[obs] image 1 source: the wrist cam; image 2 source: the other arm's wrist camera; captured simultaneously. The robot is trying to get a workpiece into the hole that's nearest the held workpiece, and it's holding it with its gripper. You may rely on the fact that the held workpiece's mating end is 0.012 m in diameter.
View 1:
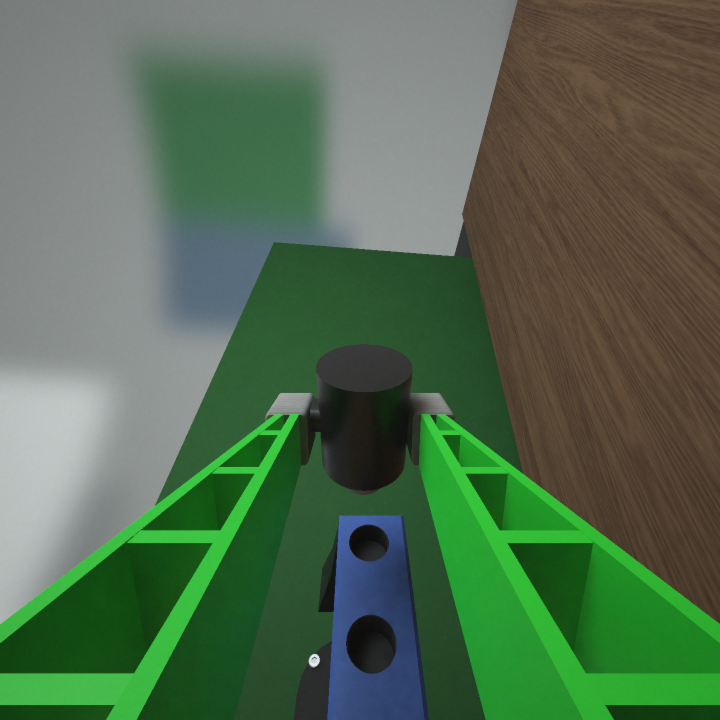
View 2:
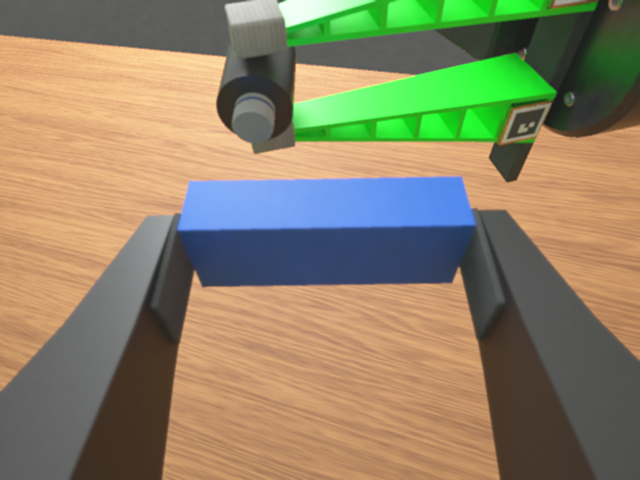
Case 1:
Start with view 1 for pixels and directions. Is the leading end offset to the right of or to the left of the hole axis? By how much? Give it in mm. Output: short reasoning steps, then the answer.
Leading end at [363, 479], hole at [368, 542]
Gap along the axis ≈ 28.9 mm
Pushed straight in, it lands at [363, 541]
Its miss has a component of 5.9 px to the left
Scale that way ≈ 3.0 px/mm
Offset = 5.9 / 3.0 = 2.0 mm
So: Left, 2.0 mm
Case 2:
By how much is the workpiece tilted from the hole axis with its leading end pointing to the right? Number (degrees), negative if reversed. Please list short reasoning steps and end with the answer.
Leading end at [363, 479]
30 mm back along its center line: [364, 395]
If it were straight, that would be at [364, 395]
The difference has a component of 0.0 px to the left
At about 3.92 px/mm, that's 0.0 / 3.92 = 0.0 mm
Its tail end leans asin(0.0 / 30) = 0° that way
So: 0
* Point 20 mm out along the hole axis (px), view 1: [369, 500]
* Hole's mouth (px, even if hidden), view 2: [244, 206]
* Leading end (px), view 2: [252, 128]
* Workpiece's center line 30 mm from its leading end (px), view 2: [260, 70]
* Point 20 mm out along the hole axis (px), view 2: [251, 153]
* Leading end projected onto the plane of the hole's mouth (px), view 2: [242, 201]
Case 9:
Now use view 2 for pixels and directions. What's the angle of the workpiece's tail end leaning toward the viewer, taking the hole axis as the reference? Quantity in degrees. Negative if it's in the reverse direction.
0
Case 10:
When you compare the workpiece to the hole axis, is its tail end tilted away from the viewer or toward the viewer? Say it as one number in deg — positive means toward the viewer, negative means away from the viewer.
0
